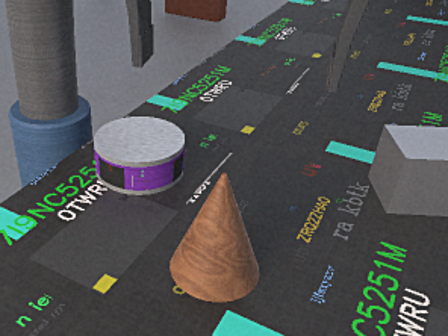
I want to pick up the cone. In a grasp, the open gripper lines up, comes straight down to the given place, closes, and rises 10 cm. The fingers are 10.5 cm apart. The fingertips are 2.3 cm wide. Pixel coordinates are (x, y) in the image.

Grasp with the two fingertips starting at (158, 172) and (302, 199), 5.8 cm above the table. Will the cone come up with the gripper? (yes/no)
no
